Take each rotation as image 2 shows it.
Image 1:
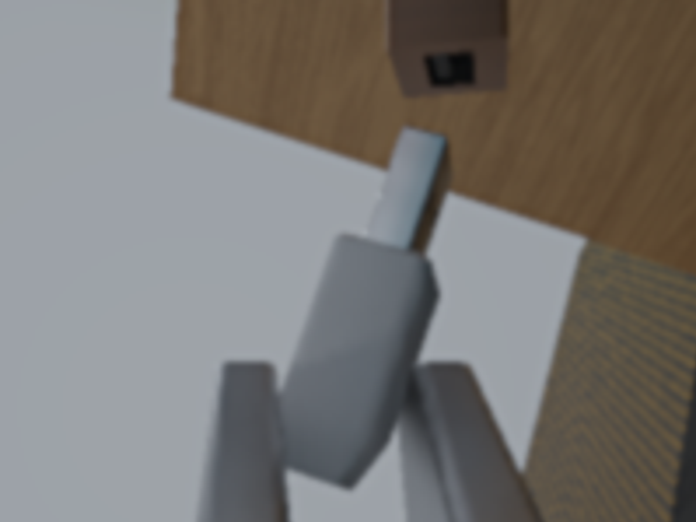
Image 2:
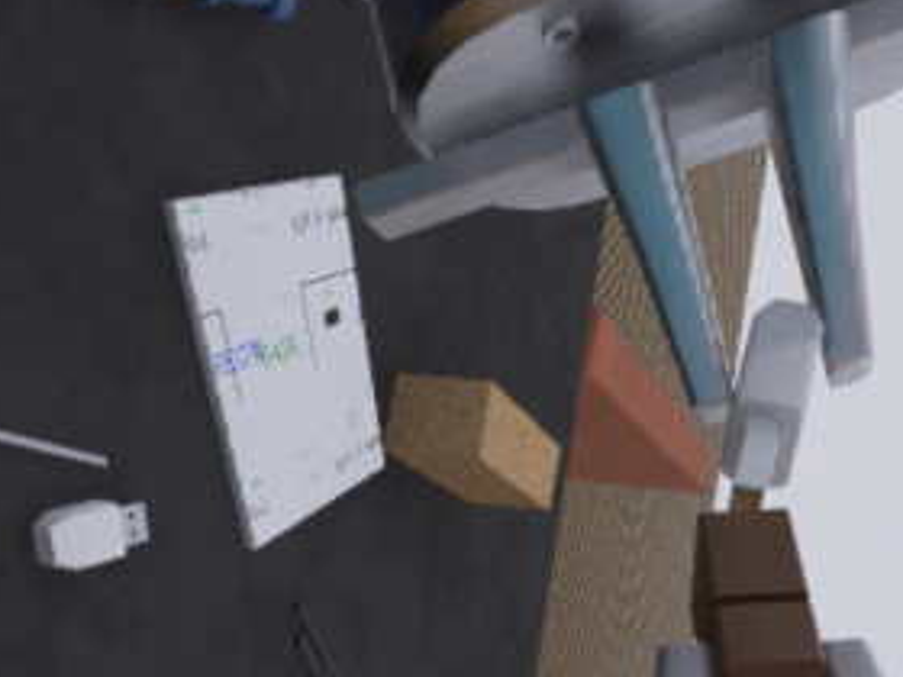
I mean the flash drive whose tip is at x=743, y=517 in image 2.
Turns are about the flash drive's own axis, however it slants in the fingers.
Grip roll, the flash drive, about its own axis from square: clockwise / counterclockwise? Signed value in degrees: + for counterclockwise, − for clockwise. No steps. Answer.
-18
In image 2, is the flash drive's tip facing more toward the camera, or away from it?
Toward
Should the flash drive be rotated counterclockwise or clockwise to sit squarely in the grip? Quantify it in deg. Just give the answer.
Counterclockwise, 18°
